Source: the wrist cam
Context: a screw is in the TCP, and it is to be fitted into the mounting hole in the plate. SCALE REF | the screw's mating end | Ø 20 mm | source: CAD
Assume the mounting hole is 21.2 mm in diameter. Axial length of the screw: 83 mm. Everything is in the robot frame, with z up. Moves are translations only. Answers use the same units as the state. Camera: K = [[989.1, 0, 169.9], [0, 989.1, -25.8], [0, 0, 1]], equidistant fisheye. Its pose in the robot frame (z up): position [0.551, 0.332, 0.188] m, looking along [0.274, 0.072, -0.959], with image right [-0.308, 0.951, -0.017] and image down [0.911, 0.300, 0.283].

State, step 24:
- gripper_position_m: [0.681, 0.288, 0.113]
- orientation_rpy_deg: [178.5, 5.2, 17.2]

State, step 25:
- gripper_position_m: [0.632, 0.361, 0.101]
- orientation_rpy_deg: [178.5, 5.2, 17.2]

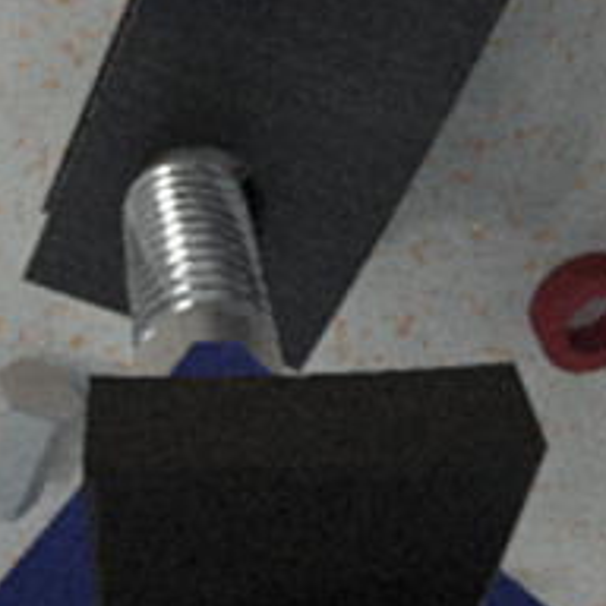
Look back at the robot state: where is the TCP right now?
[0.632, 0.361, 0.101]
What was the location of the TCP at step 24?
[0.681, 0.288, 0.113]
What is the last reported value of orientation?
[178.5, 5.2, 17.2]
